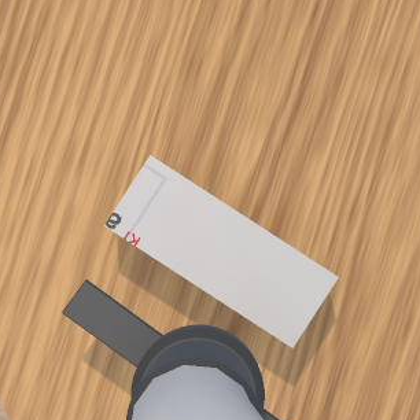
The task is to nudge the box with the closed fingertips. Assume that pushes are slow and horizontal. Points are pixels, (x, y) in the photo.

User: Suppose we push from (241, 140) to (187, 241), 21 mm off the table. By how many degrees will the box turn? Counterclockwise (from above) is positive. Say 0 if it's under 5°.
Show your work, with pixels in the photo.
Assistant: In the photo, it goes mostly down.
The center of mass is at (221, 251).
The push's line passes left of the center of mass.
Pushing down, left of the center of mass, turns it counterclockwise.
Answer: 25
